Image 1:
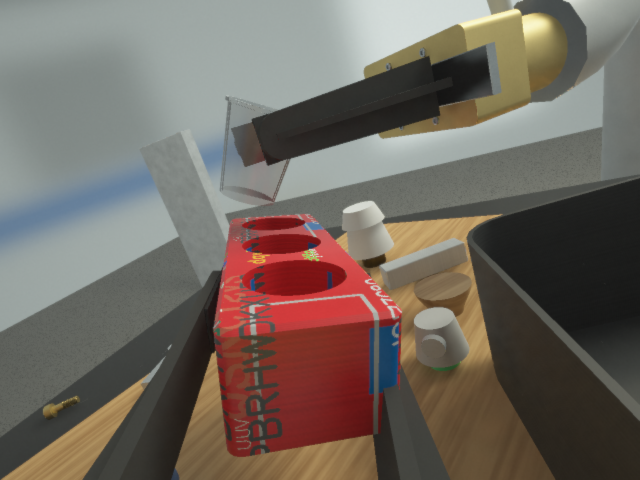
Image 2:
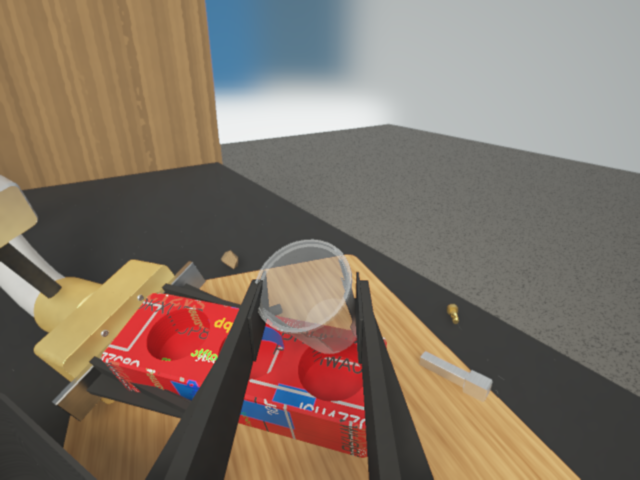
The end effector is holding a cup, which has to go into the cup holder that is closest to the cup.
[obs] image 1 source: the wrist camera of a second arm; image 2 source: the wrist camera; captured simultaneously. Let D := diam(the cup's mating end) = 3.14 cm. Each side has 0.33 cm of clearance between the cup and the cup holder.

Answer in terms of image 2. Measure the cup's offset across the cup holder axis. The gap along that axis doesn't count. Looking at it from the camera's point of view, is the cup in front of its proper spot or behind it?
behind
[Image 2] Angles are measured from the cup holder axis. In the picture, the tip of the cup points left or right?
right
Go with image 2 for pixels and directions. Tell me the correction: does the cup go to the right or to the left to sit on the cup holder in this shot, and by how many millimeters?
To the left, 1.7 millimeters
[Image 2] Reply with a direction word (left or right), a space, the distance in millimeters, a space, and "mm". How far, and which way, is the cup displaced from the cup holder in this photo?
right 1.7 mm
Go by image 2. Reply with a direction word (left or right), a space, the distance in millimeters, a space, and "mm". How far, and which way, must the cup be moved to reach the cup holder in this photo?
left 1.7 mm
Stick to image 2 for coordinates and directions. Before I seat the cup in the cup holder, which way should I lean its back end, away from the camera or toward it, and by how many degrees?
Away from the camera, by 13.3 degrees.
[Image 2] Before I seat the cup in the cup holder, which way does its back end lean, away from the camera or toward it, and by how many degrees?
Toward the camera, by 13.3 degrees.
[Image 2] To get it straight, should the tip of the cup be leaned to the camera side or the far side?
Lean it 13.3° to the camera side.
